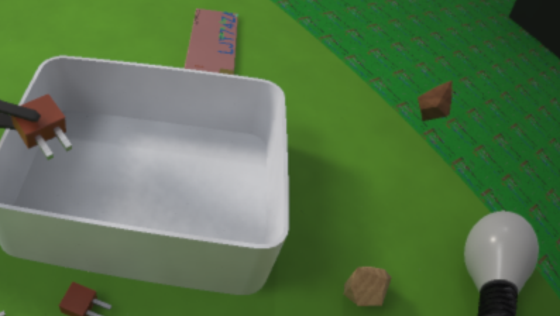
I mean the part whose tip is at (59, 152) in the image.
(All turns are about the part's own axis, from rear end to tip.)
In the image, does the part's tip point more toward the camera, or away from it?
Toward
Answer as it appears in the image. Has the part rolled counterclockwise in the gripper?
No
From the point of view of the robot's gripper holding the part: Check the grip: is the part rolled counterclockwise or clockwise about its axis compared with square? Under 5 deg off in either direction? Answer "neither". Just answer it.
Counterclockwise
